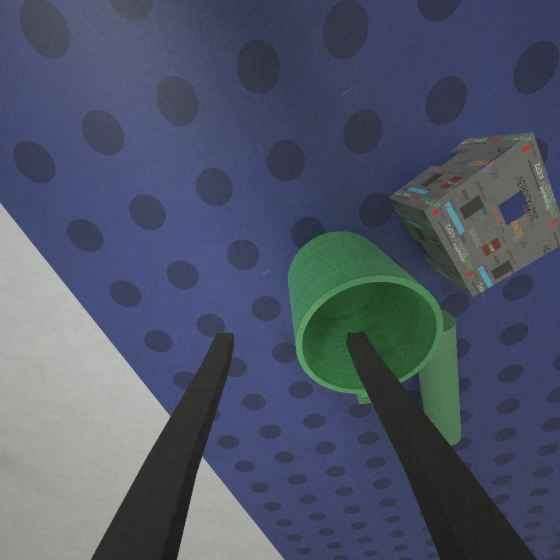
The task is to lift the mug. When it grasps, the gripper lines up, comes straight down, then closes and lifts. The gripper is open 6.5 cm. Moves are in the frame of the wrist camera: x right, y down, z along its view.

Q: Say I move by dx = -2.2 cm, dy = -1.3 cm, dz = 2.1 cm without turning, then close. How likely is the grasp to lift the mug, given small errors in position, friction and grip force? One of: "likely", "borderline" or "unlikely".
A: likely
